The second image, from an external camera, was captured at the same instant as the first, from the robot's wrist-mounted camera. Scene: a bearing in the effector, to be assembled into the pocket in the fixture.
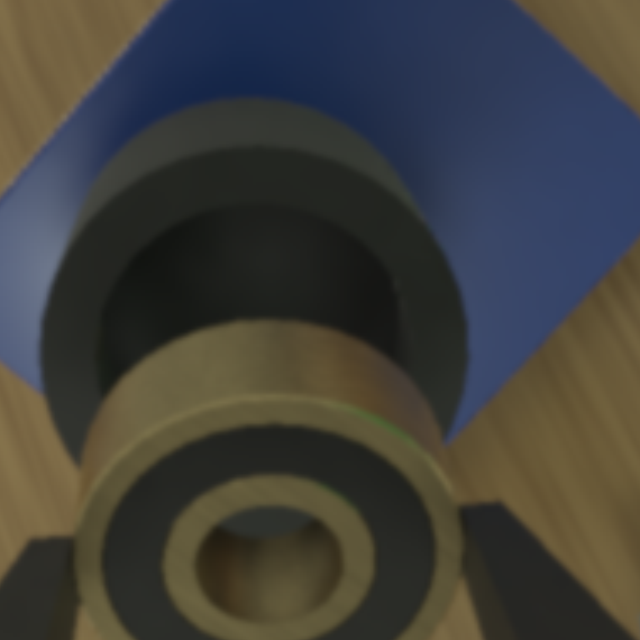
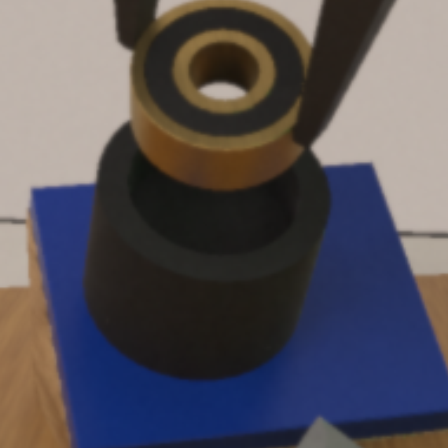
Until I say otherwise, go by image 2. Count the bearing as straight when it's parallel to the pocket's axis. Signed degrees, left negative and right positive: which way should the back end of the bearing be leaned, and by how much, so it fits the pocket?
+4°
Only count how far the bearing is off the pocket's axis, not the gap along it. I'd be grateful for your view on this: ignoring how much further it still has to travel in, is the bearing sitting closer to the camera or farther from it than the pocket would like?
closer
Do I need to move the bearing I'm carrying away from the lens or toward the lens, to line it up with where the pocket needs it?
I need to move it away from the lens.
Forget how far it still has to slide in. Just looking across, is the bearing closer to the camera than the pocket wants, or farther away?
closer
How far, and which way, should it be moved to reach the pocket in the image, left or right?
1.7 mm right
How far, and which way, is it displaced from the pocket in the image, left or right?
1.7 mm left
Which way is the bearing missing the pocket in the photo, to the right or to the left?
It's missing it to the left.
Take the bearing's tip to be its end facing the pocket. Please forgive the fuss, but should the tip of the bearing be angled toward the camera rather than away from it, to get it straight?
Yes
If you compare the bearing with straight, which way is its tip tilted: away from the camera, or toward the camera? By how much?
Away from the camera, 9 degrees
